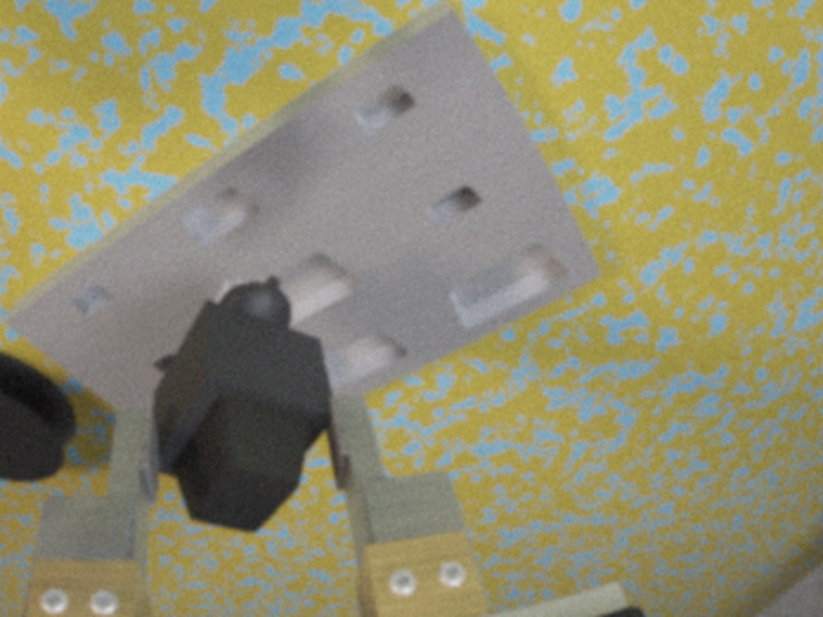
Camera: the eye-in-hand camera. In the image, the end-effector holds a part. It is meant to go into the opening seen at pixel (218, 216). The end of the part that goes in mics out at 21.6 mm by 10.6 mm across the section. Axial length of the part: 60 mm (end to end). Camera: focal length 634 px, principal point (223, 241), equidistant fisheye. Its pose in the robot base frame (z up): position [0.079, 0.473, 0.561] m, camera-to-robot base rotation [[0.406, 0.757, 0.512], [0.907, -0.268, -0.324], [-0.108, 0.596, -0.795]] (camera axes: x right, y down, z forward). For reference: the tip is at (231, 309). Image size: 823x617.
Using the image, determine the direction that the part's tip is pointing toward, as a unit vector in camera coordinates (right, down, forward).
[-0.03, -0.52, 0.85]
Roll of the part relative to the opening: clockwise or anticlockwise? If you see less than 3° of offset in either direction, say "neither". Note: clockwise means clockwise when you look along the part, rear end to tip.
Anticlockwise
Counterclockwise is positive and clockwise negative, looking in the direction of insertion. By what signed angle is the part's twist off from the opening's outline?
+24°
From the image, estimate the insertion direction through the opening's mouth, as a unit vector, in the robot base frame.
[0.00, 0.00, -1.00]
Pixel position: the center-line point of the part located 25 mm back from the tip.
(235, 375)
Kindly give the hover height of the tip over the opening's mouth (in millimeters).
21.2
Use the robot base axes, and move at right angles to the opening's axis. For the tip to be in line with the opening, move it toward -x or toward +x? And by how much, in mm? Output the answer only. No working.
15.3 mm -x
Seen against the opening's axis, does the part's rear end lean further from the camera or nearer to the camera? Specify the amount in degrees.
6° nearer
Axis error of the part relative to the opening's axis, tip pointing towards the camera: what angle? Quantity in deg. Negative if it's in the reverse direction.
-6
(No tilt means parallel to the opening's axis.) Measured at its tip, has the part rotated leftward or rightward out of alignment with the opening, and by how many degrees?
Leftward, 7°
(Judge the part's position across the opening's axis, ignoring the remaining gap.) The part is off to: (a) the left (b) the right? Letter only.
b
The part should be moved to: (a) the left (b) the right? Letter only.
a
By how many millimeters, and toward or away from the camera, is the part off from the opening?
13.3 mm away from the camera.
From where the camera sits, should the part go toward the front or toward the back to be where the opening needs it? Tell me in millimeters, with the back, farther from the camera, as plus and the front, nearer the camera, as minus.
-13.3 mm
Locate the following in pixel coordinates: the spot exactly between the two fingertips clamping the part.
(242, 424)
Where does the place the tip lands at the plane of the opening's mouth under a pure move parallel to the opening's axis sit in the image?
(238, 258)
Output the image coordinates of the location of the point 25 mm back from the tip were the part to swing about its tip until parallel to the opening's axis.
(220, 382)
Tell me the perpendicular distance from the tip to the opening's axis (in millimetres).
15.3
